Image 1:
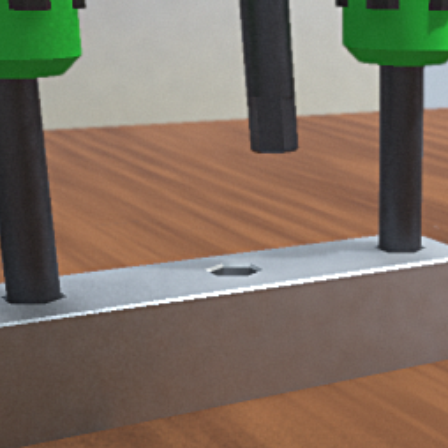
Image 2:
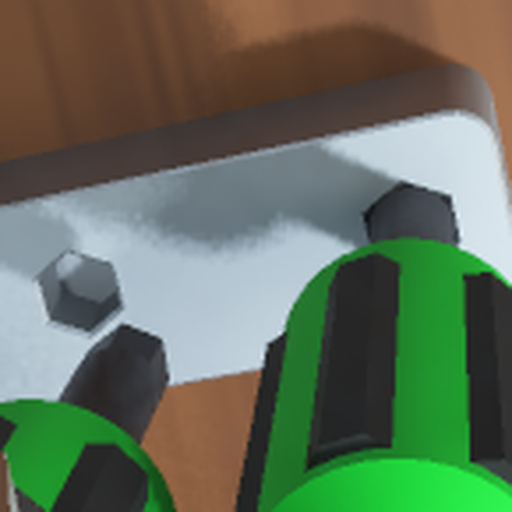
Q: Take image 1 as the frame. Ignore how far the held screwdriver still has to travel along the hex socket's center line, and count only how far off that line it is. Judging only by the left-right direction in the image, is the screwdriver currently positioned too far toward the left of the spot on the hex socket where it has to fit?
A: No
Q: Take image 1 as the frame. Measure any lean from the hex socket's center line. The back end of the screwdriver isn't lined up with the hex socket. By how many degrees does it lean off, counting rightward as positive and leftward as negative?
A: -2°
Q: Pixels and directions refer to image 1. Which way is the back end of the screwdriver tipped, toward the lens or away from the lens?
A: Away from the lens
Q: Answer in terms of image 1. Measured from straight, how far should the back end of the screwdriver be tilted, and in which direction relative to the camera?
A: 4°, toward the camera
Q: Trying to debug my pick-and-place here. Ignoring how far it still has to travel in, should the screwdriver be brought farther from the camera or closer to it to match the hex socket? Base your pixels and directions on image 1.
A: Closer
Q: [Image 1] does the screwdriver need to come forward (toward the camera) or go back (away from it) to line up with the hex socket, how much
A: forward, 2.2 mm
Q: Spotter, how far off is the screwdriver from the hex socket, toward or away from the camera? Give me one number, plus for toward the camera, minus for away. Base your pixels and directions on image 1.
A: -2.2 mm
